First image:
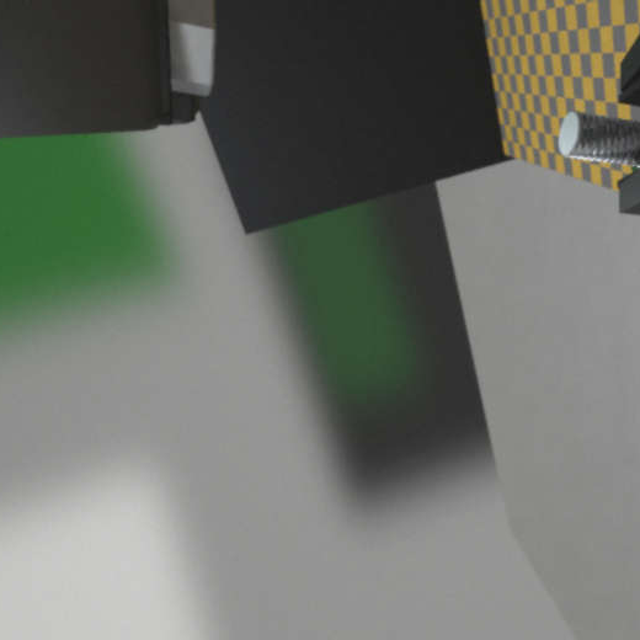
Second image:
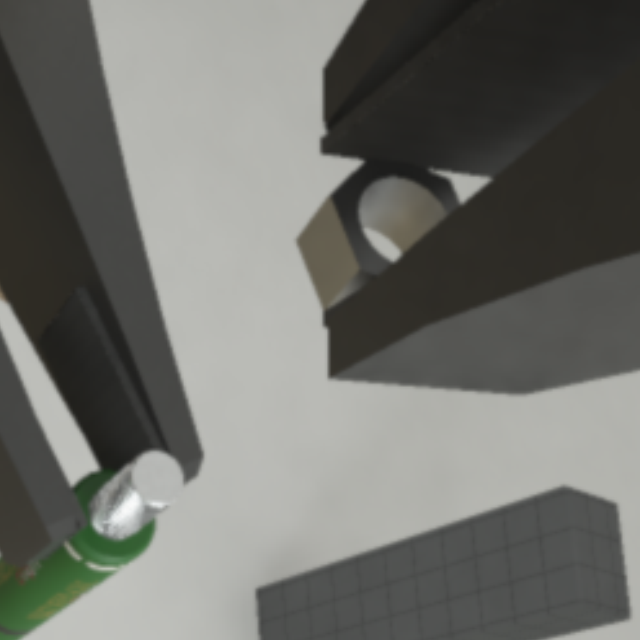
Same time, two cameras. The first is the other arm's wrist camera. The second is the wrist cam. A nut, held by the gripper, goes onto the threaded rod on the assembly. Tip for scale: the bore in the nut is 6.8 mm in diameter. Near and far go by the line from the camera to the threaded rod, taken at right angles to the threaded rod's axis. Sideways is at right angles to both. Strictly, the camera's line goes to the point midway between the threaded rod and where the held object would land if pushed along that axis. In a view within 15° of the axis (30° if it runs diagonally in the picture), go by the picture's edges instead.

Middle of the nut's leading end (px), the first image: (211, 45)
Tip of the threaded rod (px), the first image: (568, 133)
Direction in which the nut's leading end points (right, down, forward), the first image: [0.91, -0.01, 0.42]
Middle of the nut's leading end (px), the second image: (366, 269)
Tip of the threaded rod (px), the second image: (158, 478)
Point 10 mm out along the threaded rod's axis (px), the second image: (199, 443)
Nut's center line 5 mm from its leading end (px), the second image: (405, 223)
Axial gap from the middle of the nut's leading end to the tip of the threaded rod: 45 mm
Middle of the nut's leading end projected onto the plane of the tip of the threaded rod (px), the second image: (126, 478)
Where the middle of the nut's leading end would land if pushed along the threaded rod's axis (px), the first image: (572, 106)

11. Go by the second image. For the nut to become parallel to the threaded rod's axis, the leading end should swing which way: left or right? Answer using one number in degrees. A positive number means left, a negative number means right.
+1

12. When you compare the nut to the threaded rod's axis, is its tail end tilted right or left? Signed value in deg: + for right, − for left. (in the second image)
-1

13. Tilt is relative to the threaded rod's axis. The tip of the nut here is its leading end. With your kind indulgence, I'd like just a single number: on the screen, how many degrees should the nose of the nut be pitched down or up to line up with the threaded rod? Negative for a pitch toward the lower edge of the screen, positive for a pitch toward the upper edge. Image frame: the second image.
+8°
